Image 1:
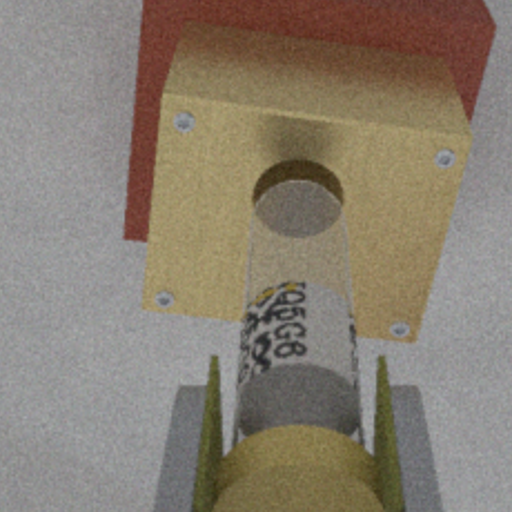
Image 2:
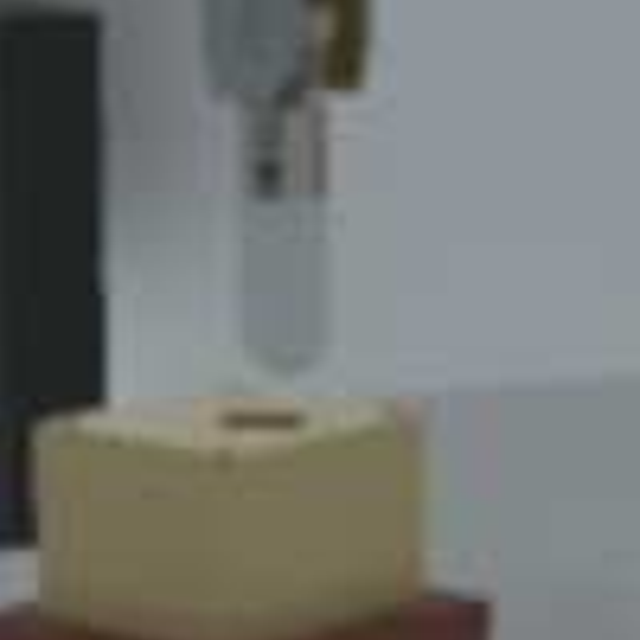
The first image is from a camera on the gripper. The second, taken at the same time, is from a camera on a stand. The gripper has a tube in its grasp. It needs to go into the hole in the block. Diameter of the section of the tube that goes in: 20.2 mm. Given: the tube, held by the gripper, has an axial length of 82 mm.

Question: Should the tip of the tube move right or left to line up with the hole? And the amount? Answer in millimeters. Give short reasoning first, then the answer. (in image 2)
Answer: Tip at [286, 374], hole at [263, 420]
Gap along the axis ≈ 11.3 mm
Pushed straight in, it lands at [286, 423]
Its miss has a component of 22.6 px right
Scale that way ≈ 4.36 px/mm
Offset = 22.6 / 4.36 = 5.2 mm
=> 5.2 mm left
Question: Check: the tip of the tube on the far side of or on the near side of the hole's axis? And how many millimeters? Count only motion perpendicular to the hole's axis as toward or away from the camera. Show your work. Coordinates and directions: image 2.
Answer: Image 2: tip at [286, 374], hole at [263, 420]
Image 1: tip at [298, 202], hole at [298, 199]
Let g be the gap along the axis, d the offset away from image 2's camera, and s the offset to the right in image 2
s ≈ 5.2 mm
In image 2 it looks 10.4 mm out along the axis: 0.98 g + 0.2 d = 10.4
In image 1 it looks 0.0 mm across the axis (right is positive): -0.85 d - 0.53 s = 0.0
Solving: g = 11.3 mm, d = -3.2 mm
=> 3.2 mm to the near side
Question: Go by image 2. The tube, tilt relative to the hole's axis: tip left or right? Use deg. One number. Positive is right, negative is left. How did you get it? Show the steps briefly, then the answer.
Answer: Tip at [286, 374]
50 mm back along its center line: [281, 153]
If it were straight, that would be at [285, 153]
The difference has a component of 3.8 px left
At about 4.48 px/mm, that's 3.8 / 4.48 = 0.8 mm
Its rear end leans asin(0.8 / 50) = 1° that way, so its tip points right
=> 1
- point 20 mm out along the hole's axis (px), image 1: [298, 249]
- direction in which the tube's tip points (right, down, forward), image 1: [0.00, -0.48, 0.88]
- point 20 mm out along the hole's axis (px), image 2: [263, 334]
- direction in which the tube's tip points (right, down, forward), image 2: [0.03, 0.96, 0.26]
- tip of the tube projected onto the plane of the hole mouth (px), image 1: [298, 176]
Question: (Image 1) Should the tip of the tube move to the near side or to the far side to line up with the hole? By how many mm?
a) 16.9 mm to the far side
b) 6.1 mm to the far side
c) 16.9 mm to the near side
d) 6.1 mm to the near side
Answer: b
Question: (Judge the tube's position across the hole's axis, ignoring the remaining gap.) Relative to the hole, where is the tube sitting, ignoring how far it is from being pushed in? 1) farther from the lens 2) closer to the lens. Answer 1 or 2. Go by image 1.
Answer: 2
